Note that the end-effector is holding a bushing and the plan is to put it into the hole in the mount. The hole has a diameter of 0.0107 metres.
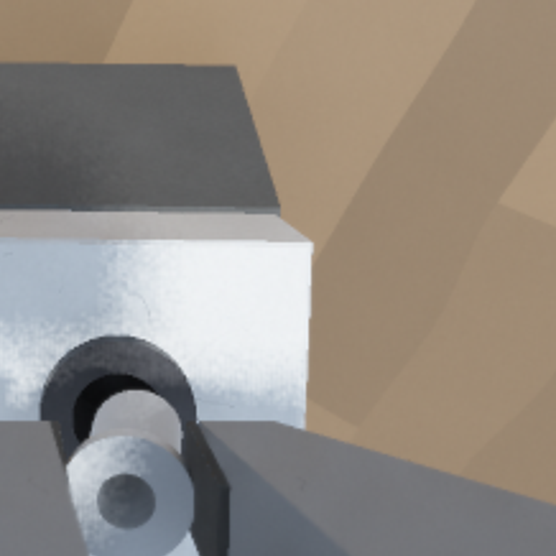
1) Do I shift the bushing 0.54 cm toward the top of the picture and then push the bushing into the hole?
No. That move goes the wrong way. Swing the bushing's back end 6.6° right and 3.5° toward the top of the picture, pivoting on its tip. Move the bushing 0.54 cm toward the bottom of the picture. Then slide it straight in.
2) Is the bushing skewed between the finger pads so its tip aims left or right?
Right
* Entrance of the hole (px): (118, 418)
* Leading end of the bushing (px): (137, 432)
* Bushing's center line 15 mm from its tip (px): (128, 488)
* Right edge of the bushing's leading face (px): (181, 434)
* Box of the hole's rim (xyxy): [72, 373, 164, 462]
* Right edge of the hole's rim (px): (164, 418)
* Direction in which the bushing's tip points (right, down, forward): [0.15, -0.19, 0.97]
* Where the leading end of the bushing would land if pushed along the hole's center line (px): (123, 373)
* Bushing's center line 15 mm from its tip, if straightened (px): (147, 479)
